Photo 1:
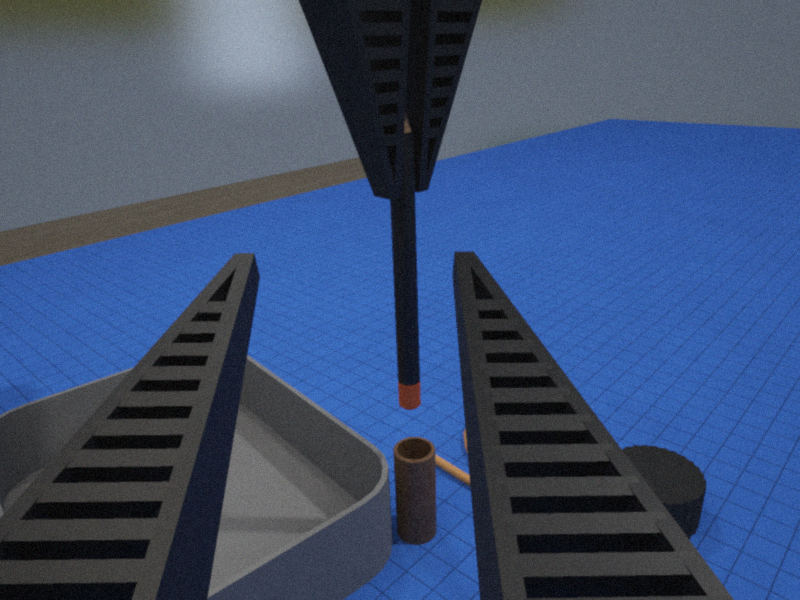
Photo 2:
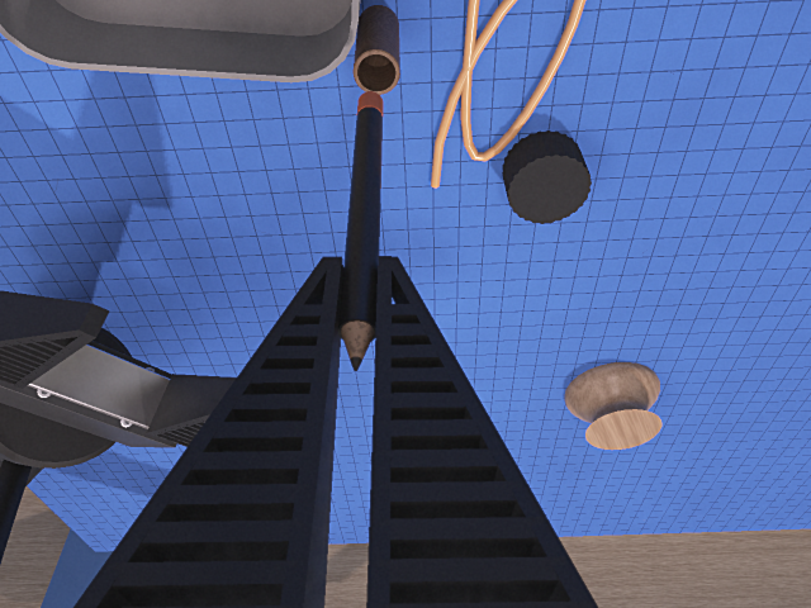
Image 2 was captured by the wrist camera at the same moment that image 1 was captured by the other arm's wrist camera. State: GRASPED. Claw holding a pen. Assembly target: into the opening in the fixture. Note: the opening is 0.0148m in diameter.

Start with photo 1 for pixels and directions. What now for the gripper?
It's lined up and straight, so slide it straight in.
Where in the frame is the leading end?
[409, 405]
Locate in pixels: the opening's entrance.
[414, 448]
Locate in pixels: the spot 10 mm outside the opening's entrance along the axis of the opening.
[413, 429]
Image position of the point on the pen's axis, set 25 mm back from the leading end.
[408, 351]
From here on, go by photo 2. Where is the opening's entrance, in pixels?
[376, 73]
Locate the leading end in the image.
[370, 101]
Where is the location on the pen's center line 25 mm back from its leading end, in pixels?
[368, 138]
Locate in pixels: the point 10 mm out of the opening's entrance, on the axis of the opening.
[376, 85]
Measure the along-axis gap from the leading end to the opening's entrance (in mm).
22.7
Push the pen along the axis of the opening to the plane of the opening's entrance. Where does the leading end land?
[372, 73]
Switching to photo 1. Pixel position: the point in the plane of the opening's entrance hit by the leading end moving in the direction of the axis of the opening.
[411, 450]
